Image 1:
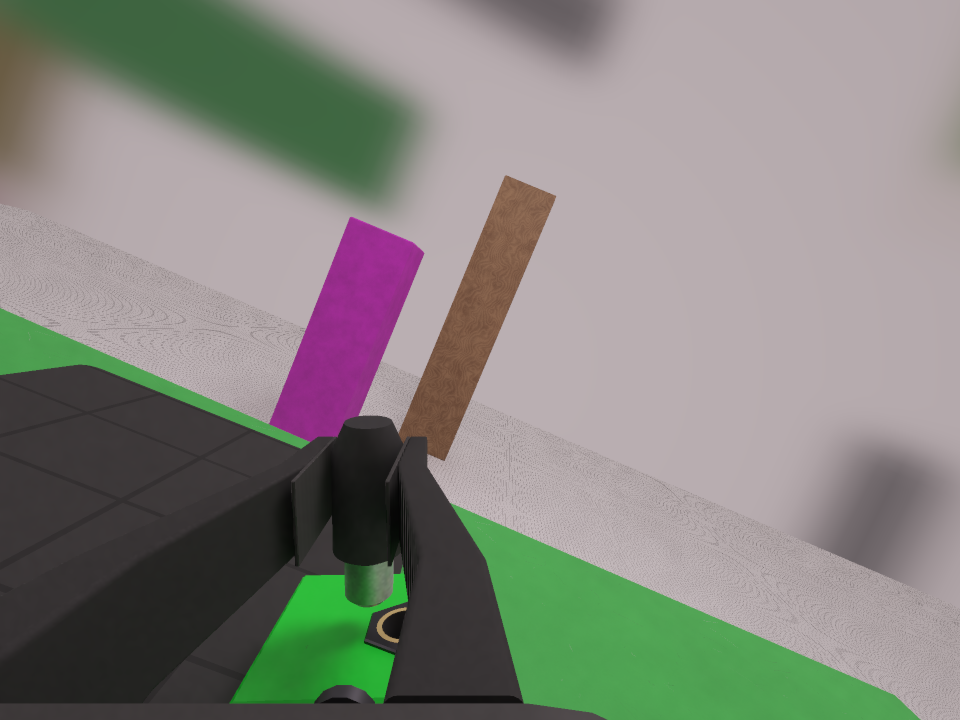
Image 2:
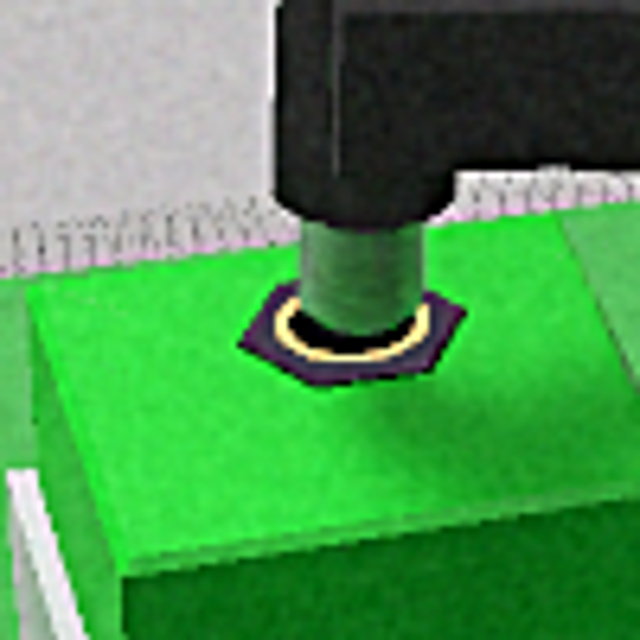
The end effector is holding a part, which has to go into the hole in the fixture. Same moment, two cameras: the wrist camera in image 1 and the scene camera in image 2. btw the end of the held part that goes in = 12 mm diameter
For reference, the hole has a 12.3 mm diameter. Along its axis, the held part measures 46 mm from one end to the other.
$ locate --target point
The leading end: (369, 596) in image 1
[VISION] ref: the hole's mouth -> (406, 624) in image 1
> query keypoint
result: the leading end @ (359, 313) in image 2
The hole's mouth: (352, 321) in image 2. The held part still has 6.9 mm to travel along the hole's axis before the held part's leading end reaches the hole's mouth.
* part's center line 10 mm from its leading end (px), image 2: (363, 223)
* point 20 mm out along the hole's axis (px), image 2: (347, 148)
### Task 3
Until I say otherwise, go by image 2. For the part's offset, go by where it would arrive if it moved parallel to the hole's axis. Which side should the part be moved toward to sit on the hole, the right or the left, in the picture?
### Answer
left
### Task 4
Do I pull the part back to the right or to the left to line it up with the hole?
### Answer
left
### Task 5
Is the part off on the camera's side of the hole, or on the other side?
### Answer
the camera's side
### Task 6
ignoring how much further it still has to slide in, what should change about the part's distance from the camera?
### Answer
make it farther
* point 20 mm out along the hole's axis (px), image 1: (405, 548)
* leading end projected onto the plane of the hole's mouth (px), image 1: (369, 622)
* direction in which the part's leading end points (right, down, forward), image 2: [-0.13, 0.91, 0.40]
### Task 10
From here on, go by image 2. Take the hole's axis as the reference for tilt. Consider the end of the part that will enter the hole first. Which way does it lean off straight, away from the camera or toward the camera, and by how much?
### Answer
Toward the camera, 2°
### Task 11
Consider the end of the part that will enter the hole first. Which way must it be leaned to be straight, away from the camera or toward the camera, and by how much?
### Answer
Away from the camera, 2°
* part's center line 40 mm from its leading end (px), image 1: (368, 446)
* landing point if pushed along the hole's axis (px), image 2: (361, 373)
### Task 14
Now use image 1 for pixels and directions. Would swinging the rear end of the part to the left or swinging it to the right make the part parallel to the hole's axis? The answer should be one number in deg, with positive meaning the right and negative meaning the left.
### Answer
-1
